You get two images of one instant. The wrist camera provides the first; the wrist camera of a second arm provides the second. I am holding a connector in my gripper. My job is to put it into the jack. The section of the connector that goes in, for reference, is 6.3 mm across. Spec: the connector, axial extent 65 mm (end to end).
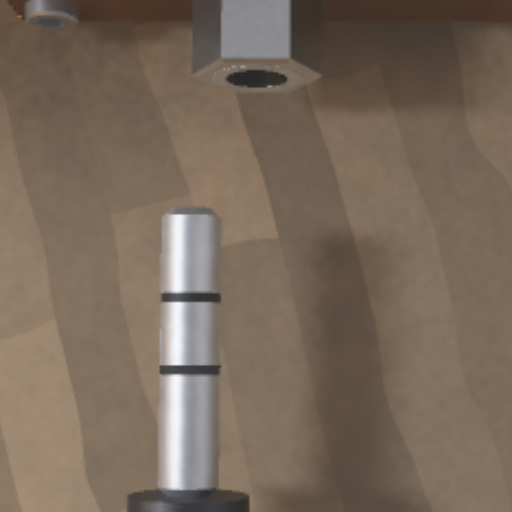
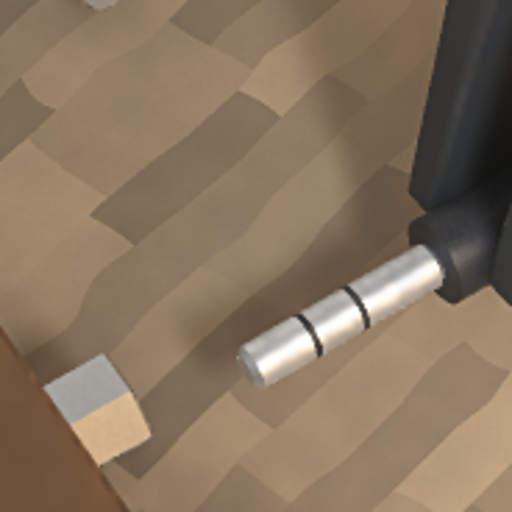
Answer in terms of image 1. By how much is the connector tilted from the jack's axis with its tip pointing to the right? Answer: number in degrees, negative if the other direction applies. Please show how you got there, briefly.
Tip at [191, 209]
20 mm back along its center line: [189, 398]
If it were straight, that would be at [189, 398]
The difference has a component of 0.5 px to the right
At about 9.57 px/mm, that's 0.5 / 9.57 = 0.1 mm
Its back end leans asin(0.1 / 20) = 0° that way
Answer: 0
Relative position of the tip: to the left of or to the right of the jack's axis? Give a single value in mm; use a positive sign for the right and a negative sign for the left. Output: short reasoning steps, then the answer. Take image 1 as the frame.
Tip at [191, 209], jack at [256, 78]
Gap along the axis ≈ 14.6 mm
Pushed straight in, it lands at [193, 74]
Its miss has a component of 62.9 px to the left
Scale that way ≈ 9.26 px/mm
Offset = 62.9 / 9.26 = 6.8 mm
Answer: -6.8
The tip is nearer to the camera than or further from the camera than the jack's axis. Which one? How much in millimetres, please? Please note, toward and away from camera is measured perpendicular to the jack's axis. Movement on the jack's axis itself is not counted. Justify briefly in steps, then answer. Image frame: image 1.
Image 1: tip at [191, 209], jack at [256, 78]
Image 2: tip at [246, 371], jack at [126, 396]
Let g be the gap along the axis, d the offset away from image 1's camera, and s the offset to the right in image 1
s ≈ -6.8 mm
In image 1 it looks 13.7 mm out along the axis: 0.96 g + 0.28 d + 0.01 s = 13.7
In image 2 it looks 4.8 mm across the axis (down is positive): 0.6 d - 0.8 s = 4.8
Solving: g = 14.7 mm, d = -1.1 mm
Answer: 1.1 mm nearer
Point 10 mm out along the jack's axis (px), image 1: [255, 169]
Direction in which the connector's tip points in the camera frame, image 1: [0.01, -1.00, 0.08]
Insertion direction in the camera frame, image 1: [0.01, -1.00, 0.08]
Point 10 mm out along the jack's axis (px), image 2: [191, 359]
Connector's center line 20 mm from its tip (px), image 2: [372, 298]
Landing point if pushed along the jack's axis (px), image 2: [150, 425]
